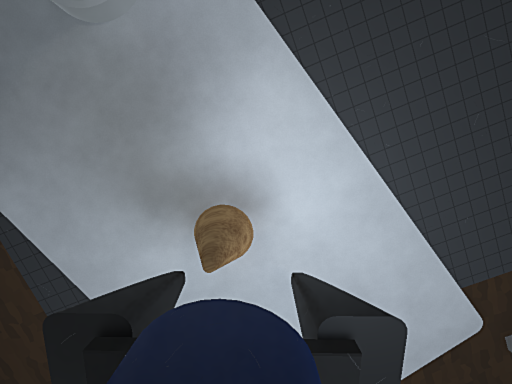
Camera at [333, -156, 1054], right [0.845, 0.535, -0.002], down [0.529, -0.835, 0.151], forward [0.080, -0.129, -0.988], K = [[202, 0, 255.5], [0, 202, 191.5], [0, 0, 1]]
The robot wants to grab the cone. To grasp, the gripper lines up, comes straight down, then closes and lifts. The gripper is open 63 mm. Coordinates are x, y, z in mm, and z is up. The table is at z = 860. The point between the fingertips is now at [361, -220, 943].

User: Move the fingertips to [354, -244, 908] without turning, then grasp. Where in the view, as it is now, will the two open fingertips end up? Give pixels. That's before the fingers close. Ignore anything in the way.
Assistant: [177, 272] and [258, 272]

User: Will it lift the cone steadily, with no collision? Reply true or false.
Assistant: false
